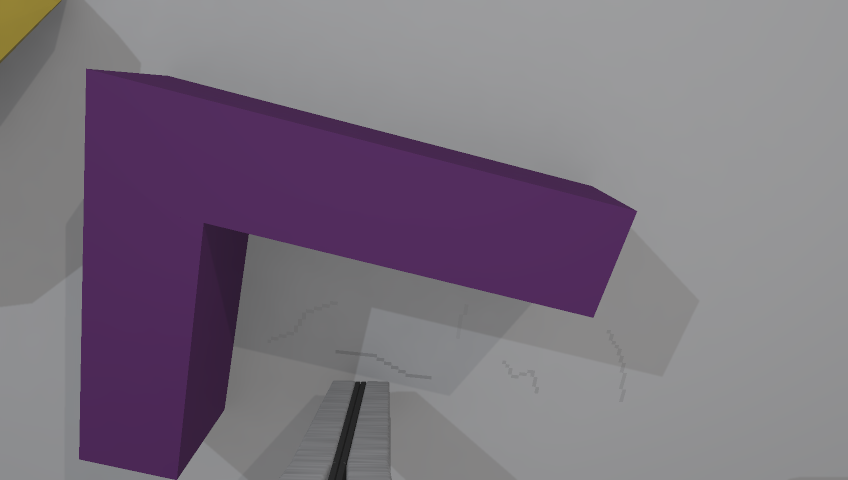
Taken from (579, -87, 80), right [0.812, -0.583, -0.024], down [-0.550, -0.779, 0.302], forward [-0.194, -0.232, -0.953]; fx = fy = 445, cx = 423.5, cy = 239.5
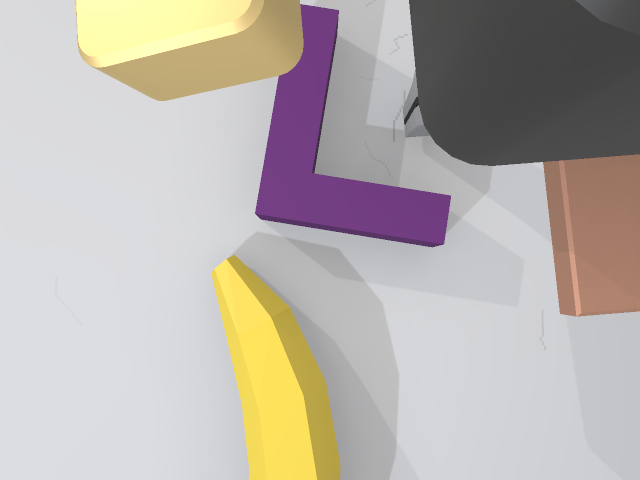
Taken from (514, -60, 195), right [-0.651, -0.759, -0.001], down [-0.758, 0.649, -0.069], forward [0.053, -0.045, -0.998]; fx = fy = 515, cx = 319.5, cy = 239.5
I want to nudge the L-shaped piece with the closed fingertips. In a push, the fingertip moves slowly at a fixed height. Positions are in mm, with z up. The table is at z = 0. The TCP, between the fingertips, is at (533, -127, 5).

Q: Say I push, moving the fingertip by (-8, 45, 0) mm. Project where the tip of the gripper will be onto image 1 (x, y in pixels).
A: (175, 257)

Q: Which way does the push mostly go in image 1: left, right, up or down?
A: left

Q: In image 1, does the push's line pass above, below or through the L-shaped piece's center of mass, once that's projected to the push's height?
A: Below it

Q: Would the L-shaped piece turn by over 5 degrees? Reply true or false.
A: true

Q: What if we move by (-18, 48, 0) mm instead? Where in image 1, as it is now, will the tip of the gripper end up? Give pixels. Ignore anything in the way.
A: (126, 273)
